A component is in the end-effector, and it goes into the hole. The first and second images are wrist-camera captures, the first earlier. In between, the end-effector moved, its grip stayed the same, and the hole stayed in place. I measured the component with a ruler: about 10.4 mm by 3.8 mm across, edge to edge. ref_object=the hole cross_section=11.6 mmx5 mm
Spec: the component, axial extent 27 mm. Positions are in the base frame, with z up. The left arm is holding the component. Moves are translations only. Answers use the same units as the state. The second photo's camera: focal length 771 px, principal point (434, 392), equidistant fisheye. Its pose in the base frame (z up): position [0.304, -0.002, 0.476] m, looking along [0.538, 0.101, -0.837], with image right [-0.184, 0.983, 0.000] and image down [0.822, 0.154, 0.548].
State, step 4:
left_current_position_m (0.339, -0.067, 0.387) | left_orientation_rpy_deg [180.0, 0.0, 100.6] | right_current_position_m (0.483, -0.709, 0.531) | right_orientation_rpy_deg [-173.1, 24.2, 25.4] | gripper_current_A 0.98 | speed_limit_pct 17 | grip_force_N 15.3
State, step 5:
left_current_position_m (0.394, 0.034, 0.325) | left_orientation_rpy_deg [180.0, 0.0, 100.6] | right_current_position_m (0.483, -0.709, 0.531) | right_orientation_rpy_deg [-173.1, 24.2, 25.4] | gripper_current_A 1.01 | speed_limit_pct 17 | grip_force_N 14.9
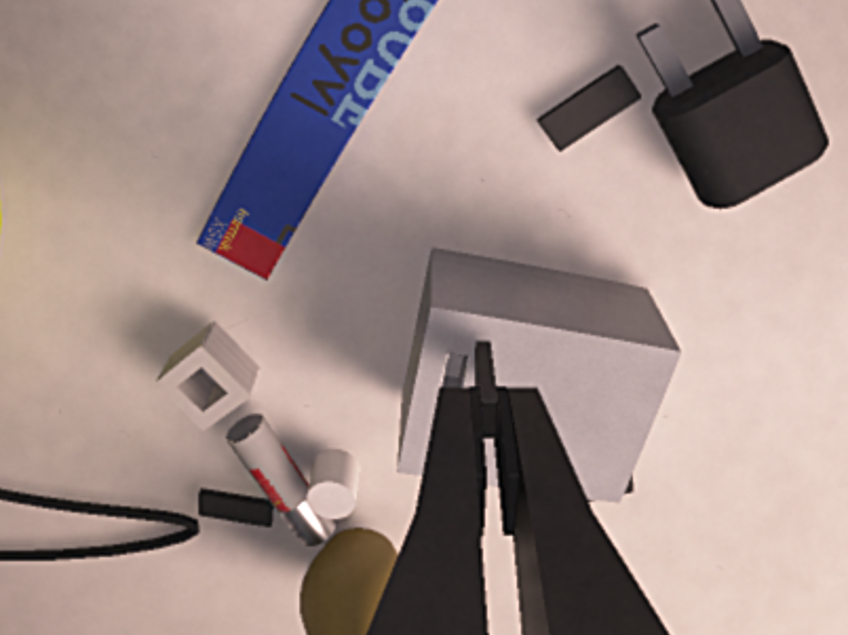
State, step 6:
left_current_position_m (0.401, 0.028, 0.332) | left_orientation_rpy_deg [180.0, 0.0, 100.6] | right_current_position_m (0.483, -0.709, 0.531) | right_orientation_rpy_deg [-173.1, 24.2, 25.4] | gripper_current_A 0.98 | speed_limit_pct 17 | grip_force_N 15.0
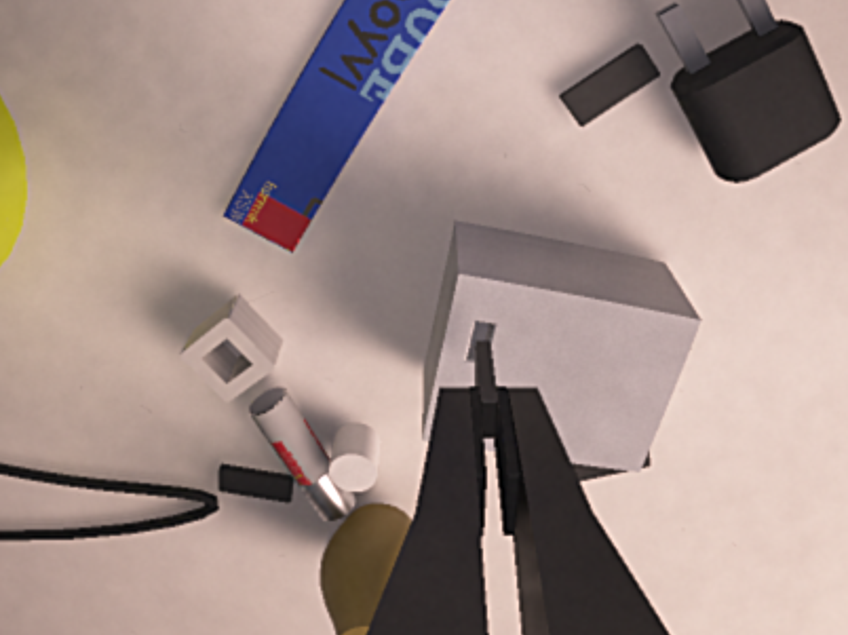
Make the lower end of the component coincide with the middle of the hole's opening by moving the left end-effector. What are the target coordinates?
(0.401, 0.028, 0.324)
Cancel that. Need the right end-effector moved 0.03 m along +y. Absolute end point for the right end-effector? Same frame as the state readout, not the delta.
(0.483, -0.679, 0.531)
